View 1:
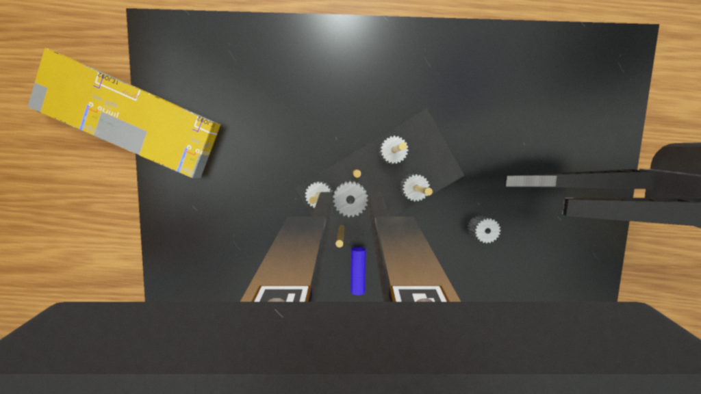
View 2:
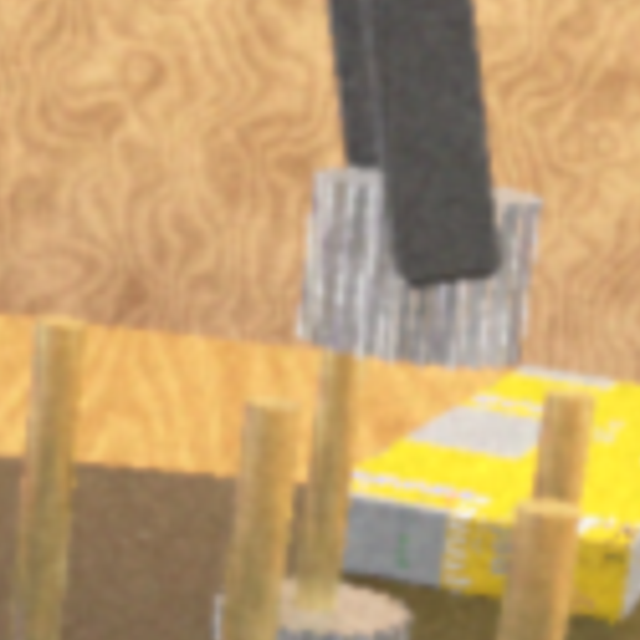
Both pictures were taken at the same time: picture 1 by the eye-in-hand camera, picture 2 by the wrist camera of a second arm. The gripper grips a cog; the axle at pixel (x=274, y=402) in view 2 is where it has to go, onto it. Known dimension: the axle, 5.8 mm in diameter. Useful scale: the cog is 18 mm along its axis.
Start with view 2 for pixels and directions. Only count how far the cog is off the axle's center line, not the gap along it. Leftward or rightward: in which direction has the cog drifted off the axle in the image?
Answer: Rightward
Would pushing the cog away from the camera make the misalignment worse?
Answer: Yes
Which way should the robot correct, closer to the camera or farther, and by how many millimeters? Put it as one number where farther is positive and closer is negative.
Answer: -28.2 mm
